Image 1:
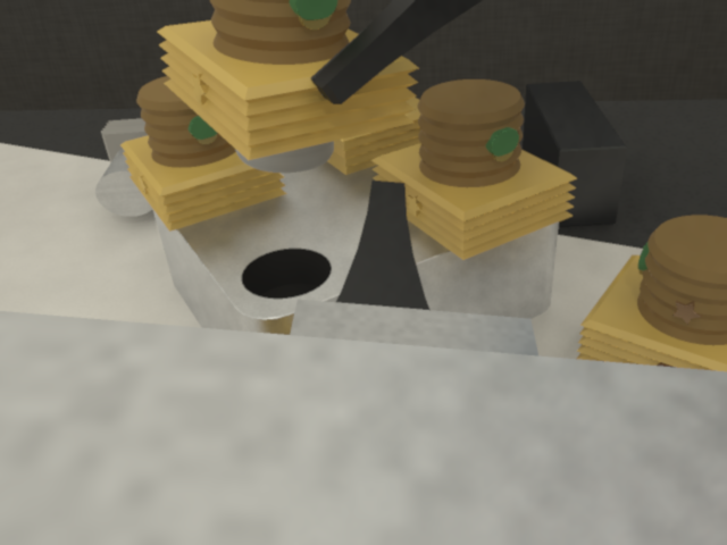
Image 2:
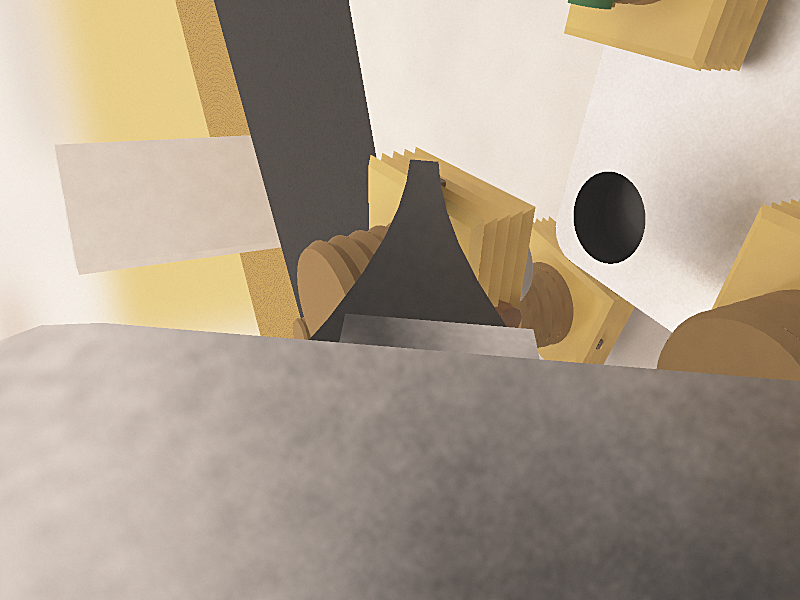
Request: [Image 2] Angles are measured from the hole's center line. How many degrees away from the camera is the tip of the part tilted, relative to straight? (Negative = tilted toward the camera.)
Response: 2°
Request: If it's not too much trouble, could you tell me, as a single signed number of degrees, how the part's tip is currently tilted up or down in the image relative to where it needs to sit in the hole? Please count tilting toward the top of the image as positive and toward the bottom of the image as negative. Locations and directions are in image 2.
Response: +6°
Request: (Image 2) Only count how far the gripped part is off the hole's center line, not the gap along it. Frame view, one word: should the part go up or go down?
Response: up
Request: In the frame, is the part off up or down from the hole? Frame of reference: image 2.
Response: down
